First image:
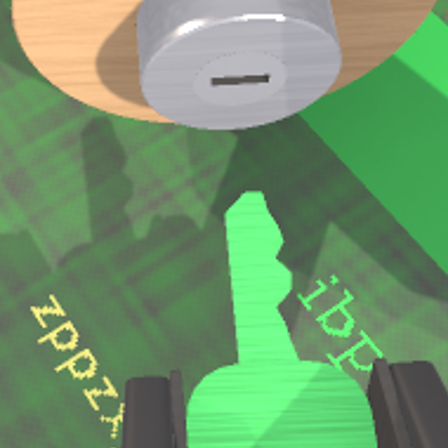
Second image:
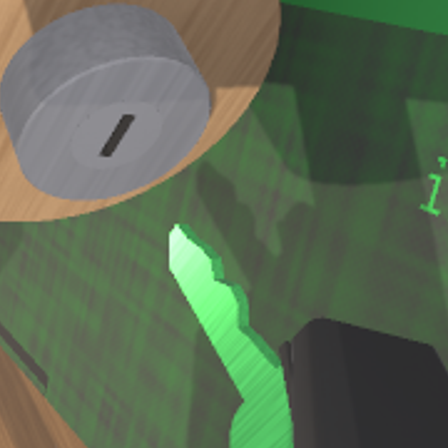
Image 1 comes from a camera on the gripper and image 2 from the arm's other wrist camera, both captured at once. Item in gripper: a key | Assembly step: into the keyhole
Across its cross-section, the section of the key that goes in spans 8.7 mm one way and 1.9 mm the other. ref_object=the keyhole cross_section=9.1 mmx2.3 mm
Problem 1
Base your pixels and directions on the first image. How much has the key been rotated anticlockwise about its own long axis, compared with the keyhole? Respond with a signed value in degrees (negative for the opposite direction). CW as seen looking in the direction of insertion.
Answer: 4
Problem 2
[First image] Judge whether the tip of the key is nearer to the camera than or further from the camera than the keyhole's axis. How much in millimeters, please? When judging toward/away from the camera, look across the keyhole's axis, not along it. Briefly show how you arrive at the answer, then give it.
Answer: The first image: tip at (252, 194), keyhole at (239, 80)
The second image: tip at (177, 230), keyhole at (117, 135)
Let g be the gap along the axis, d the offset away from the first image's camera, and s the offset to the right in the first image
s ≈ -0.5 mm
In the first image it looks 17.1 mm out along the axis: 0.84 g + 0.55 d = 17.1
In the second image it looks 2.4 mm across the axis (right is positive): 0.85 d + 0.53 s = 2.4
Solving: g = 18.3 mm, d = 3.1 mm
So: 3.1 mm further
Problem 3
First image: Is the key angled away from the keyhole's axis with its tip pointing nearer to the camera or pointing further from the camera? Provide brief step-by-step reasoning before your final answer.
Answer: Tip at (252, 194)
30 mm back along its center line: (275, 401)
If it were straight, that would be at (281, 397)
The difference has a component of 5.3 px further from the camera
At about 1.53 px/mm, that's 5.3 / 1.53 = 3.5 mm
Its tail end leans asin(3.5 / 30) = 7° that way, so its tip points nearer to the camera
So: nearer
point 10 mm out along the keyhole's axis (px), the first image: (247, 135)
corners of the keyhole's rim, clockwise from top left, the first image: (211, 77), (270, 74), (268, 82), (210, 85)
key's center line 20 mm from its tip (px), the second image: (248, 351)
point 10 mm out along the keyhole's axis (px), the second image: (139, 184)
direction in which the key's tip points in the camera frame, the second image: [-0.39, -0.75, 0.54]
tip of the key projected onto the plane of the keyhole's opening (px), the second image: (134, 137)
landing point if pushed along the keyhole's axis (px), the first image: (238, 91)
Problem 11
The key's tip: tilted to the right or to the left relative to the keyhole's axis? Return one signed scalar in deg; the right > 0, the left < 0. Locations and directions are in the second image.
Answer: -5
